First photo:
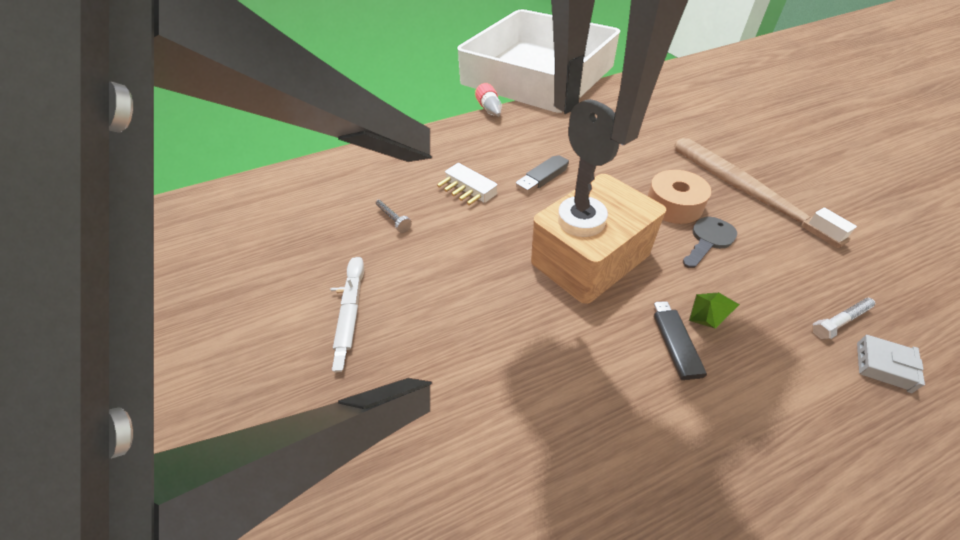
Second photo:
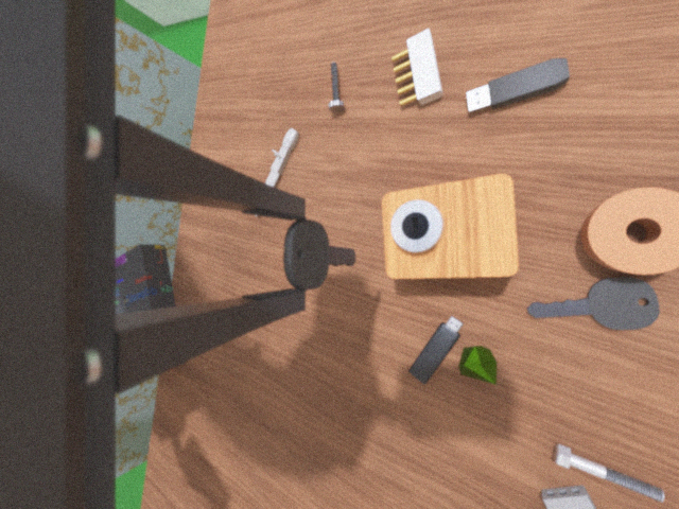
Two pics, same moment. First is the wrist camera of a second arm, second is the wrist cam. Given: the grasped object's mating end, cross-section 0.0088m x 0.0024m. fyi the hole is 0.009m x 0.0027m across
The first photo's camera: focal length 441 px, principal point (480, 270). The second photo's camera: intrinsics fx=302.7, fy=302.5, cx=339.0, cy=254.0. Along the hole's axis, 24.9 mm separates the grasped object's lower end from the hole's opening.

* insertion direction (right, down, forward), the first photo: [0.04, 0.66, 0.75]
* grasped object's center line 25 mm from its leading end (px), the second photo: (328, 256)

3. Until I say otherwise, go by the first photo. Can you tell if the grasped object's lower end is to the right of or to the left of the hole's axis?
left

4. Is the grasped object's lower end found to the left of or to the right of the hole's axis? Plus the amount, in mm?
left, 1.3 mm
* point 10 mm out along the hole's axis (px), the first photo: (585, 197)
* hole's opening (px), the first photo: (583, 211)
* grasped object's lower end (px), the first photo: (580, 209)

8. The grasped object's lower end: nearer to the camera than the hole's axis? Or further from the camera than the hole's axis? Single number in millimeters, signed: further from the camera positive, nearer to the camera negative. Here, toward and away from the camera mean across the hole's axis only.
-28.7

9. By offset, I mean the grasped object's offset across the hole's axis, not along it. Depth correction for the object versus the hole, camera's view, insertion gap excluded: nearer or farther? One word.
farther
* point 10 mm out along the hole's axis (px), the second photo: (409, 224)
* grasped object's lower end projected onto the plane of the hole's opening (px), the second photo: (373, 257)
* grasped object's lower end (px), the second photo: (353, 258)
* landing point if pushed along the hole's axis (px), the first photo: (574, 245)
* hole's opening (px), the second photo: (415, 225)
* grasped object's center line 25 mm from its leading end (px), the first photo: (588, 165)

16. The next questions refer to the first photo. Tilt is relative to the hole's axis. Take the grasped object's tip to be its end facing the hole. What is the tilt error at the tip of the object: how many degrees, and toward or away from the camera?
3.0° toward the camera

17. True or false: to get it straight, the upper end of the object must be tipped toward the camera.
True

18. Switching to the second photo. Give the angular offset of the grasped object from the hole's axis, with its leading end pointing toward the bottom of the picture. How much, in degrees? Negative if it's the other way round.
2.5
